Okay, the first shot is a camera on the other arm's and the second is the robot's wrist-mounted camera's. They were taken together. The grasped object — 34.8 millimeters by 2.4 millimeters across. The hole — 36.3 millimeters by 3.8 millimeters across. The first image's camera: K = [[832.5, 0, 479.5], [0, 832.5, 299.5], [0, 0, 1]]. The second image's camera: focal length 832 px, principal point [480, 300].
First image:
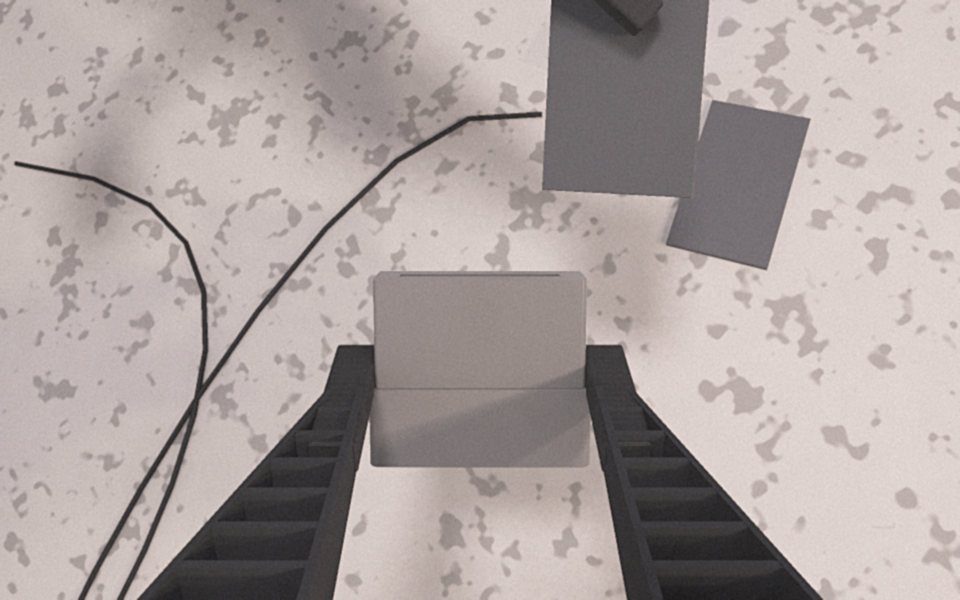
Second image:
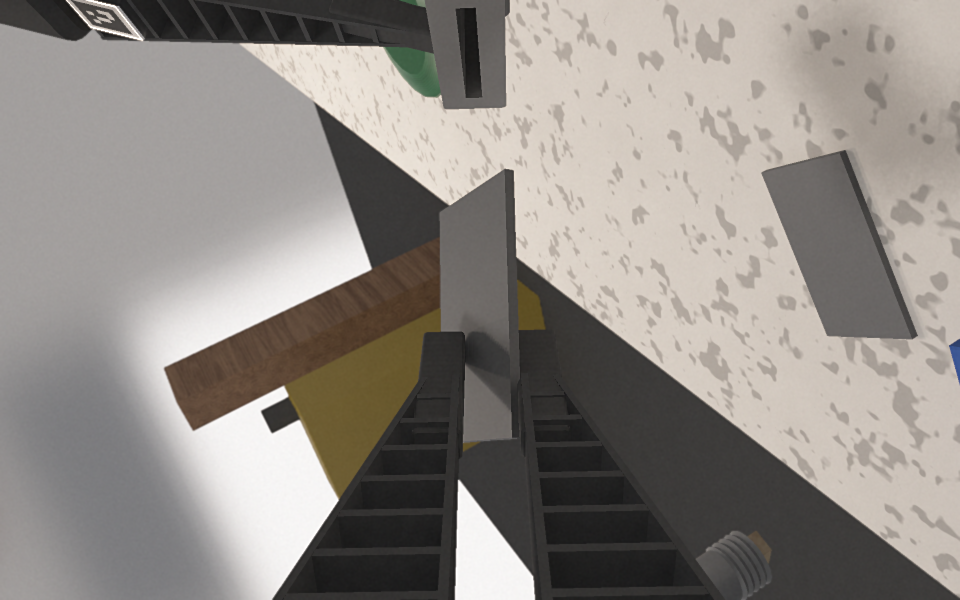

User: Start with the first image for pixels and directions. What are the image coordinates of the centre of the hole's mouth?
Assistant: [479, 275]
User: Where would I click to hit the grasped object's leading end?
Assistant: [615, 193]
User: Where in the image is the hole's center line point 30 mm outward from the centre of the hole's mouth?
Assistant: [479, 141]
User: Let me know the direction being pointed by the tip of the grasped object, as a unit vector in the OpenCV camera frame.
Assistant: [-0.04, 0.99, 0.17]
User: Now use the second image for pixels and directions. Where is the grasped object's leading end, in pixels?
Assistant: [474, 192]
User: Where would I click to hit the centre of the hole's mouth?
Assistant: [470, 57]
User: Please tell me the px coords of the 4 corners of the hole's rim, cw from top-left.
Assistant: [455, 8], [475, 7], [482, 97], [465, 98]
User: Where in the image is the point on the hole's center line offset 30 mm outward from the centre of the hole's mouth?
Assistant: [472, 193]
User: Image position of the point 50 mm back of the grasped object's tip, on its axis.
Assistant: [478, 402]
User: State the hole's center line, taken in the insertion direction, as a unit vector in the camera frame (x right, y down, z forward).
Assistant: [-0.02, -0.97, 0.23]
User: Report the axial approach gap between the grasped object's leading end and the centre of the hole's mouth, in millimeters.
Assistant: 18.5 mm
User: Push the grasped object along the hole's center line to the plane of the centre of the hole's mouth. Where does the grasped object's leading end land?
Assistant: [472, 120]
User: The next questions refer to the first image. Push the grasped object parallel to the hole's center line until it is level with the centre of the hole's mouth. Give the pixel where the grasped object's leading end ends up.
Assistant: [612, 275]
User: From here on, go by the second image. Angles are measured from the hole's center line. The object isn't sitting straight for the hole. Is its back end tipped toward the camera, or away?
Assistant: Away
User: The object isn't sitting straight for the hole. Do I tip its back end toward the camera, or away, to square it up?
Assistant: Toward
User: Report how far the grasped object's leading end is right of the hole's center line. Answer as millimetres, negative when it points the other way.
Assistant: 0.4
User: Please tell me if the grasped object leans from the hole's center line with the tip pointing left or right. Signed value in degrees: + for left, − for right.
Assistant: 0
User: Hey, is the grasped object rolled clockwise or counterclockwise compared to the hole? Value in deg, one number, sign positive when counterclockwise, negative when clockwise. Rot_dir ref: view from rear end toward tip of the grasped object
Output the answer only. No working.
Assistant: -29
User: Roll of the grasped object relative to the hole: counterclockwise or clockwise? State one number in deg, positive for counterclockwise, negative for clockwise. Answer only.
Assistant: -29
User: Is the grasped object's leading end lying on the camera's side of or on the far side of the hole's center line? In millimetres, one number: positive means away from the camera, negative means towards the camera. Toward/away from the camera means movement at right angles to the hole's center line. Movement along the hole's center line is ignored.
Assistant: 30.2
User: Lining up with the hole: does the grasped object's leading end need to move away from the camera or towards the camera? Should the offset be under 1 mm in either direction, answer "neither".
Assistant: Towards
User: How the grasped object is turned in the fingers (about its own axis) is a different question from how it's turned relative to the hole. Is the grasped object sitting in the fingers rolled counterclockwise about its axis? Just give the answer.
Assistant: No
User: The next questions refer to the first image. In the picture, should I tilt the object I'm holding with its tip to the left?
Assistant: No
